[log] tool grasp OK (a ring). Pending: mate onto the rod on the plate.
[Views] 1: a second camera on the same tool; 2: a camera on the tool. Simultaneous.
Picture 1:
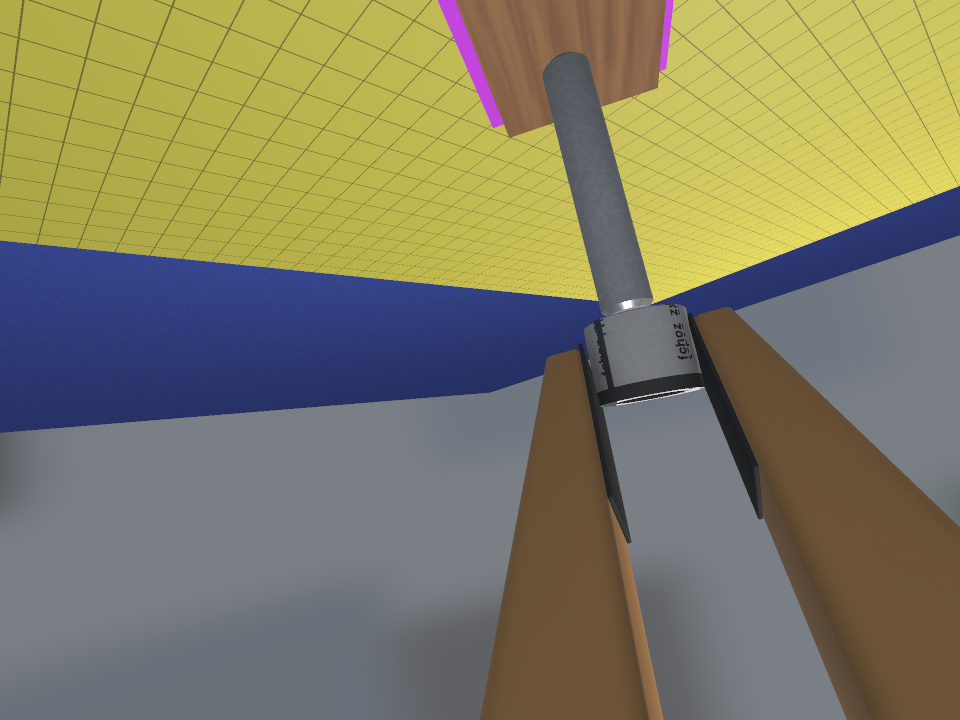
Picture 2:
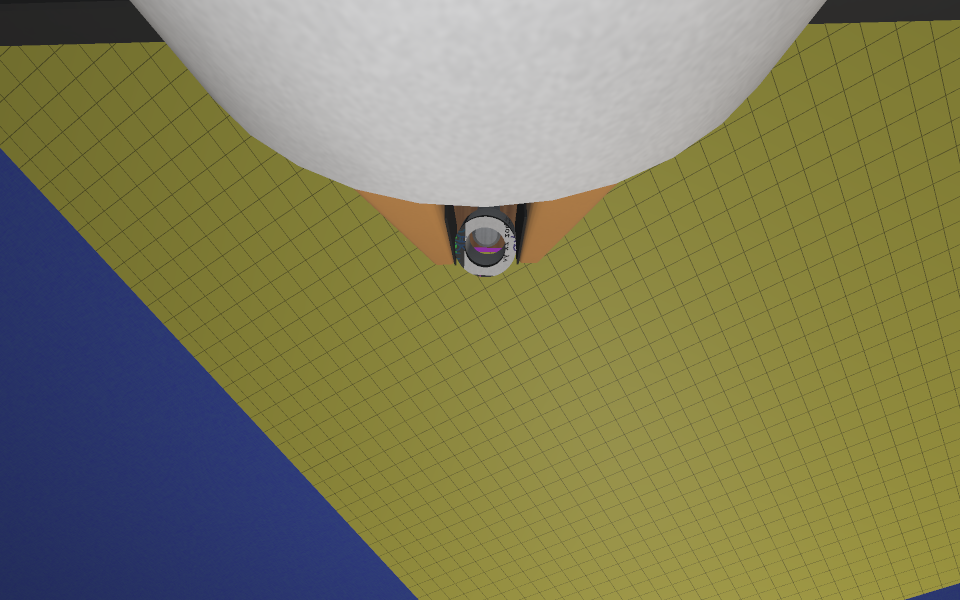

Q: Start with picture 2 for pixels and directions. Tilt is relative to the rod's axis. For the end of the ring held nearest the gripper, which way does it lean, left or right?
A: left
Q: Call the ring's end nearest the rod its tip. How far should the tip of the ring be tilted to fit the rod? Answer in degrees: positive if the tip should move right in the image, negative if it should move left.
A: -2°
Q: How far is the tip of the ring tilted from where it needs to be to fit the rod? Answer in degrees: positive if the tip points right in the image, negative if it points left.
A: +2°
